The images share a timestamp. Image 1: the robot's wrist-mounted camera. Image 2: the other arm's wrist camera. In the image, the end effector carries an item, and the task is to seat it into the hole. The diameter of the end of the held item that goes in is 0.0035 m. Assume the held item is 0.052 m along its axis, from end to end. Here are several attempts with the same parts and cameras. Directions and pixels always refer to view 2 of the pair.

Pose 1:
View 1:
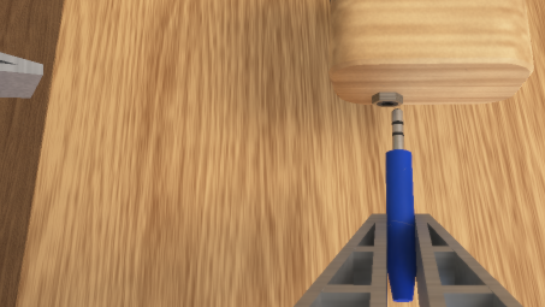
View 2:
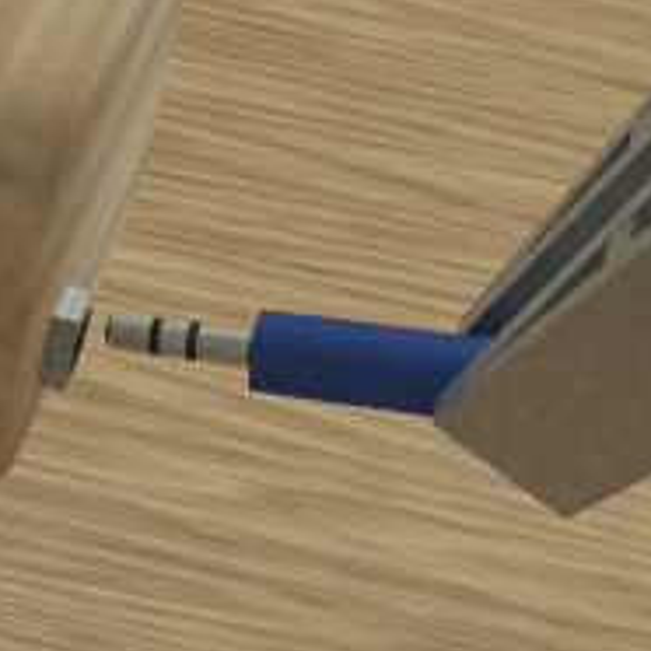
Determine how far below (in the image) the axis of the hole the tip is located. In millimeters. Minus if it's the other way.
-1.9
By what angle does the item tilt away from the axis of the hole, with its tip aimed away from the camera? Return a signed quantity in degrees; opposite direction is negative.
+7
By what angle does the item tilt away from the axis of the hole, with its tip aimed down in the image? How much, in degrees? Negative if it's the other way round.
+9
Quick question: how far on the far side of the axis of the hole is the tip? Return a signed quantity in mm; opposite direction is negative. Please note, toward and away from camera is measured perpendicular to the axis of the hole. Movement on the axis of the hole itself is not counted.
+2.3
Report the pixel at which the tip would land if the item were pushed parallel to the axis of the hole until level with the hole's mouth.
[87, 323]
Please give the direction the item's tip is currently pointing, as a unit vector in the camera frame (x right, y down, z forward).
[-0.94, -0.15, 0.29]
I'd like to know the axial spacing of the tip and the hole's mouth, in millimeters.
2.0

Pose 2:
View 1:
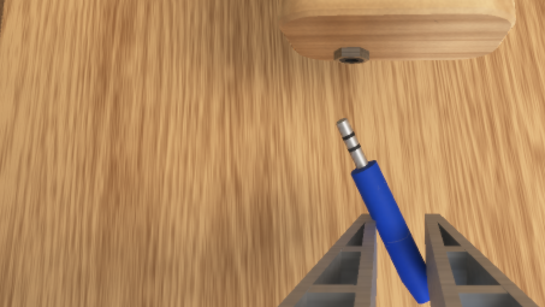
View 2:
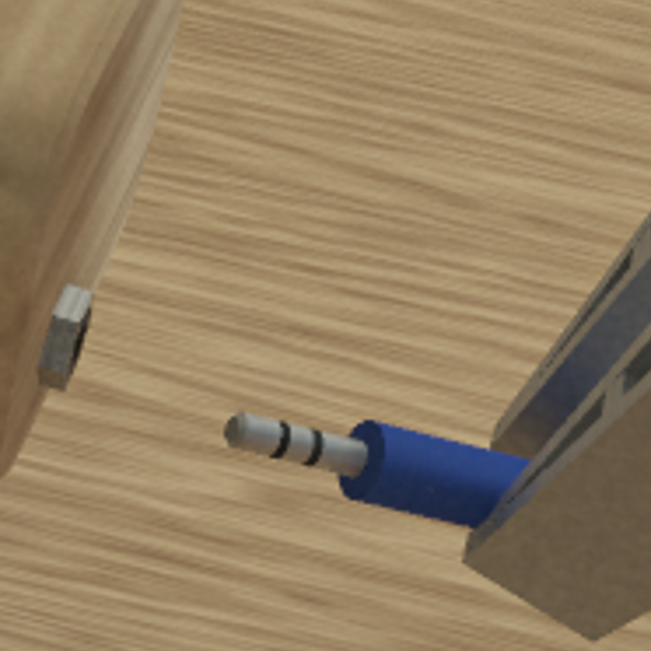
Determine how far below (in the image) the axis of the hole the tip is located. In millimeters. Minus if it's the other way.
+3.4
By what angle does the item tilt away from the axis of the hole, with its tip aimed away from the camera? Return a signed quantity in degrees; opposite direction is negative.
-30
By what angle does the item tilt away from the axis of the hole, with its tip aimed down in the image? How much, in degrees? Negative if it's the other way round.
+3
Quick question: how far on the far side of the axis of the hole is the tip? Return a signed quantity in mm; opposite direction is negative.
-0.9
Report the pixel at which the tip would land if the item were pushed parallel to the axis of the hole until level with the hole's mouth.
[66, 377]
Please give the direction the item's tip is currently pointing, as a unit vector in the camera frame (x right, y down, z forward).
[-0.91, -0.20, -0.35]
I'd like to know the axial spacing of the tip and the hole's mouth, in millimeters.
15.8
